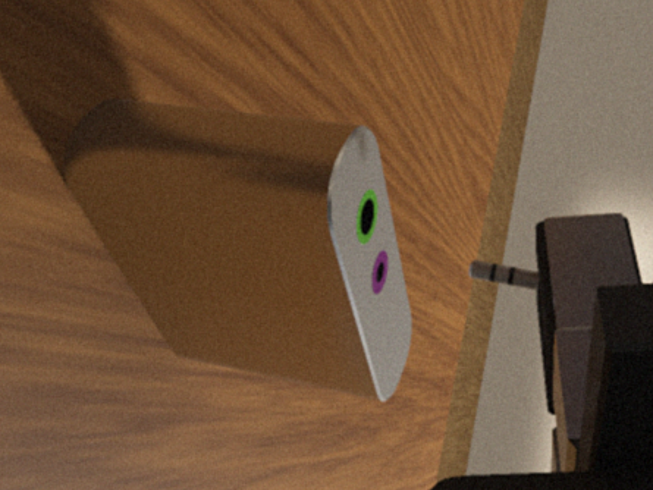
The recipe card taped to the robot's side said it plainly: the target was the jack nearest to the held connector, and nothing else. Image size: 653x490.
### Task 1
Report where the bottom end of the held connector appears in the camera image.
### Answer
(470, 268)
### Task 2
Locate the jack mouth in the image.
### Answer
(380, 272)
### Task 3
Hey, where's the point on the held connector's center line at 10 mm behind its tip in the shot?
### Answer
(521, 277)
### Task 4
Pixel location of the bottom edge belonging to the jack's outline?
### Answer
(378, 282)
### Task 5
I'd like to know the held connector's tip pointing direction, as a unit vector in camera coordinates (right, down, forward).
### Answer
[-0.96, -0.16, 0.21]
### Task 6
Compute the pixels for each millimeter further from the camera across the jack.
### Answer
1.7
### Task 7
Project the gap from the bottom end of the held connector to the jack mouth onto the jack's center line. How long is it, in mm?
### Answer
17.7 mm
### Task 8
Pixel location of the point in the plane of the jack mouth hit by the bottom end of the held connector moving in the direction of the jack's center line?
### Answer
(384, 254)
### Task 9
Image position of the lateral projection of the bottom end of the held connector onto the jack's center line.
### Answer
(466, 286)
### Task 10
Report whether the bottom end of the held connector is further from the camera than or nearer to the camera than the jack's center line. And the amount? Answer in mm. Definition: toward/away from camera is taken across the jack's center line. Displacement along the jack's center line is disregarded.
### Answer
0.6 mm further
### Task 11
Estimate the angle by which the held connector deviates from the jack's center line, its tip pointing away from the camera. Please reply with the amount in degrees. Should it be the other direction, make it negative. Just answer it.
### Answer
-3
